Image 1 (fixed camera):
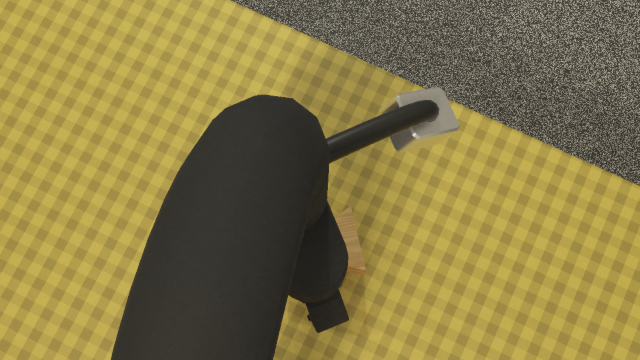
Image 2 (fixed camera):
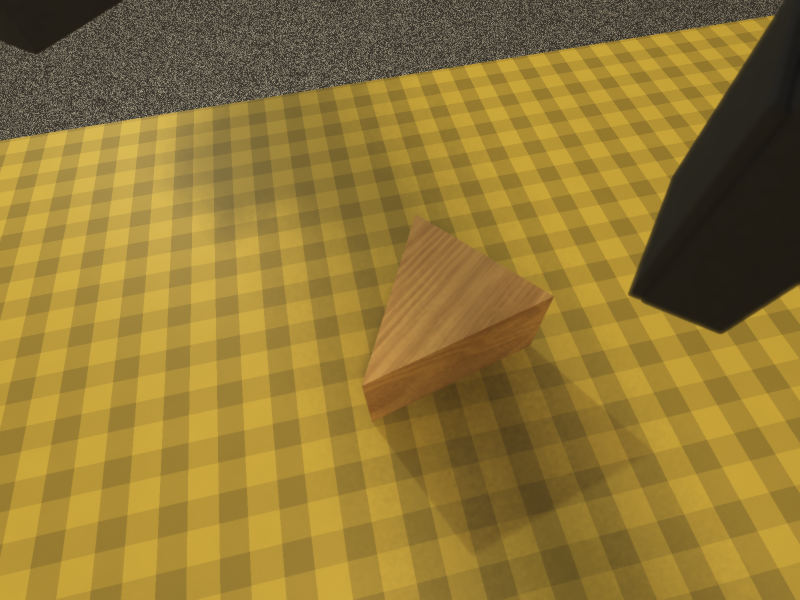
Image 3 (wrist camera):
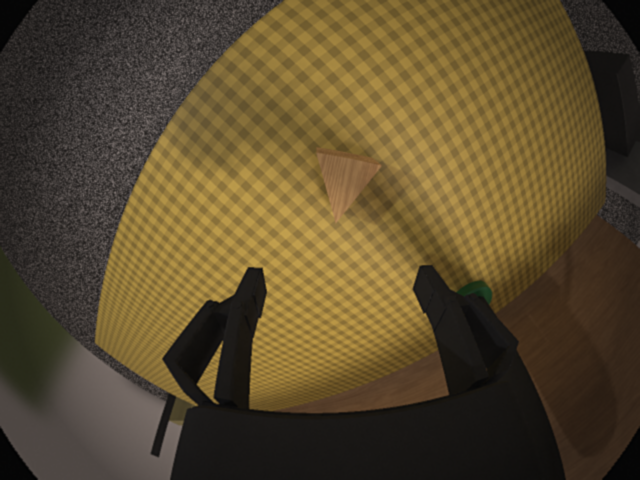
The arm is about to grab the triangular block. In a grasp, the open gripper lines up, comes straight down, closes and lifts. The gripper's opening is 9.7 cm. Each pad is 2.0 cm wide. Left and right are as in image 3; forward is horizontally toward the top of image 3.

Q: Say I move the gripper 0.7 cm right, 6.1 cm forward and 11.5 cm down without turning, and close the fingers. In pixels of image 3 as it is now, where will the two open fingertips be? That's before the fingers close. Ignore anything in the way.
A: (290, 150) and (389, 152)

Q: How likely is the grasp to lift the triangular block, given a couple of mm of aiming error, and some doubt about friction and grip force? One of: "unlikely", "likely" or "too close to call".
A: too close to call

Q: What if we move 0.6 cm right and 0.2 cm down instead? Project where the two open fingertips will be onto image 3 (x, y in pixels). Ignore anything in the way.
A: (274, 278) and (422, 275)

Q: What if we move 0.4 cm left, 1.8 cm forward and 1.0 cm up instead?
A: (249, 266) and (421, 264)
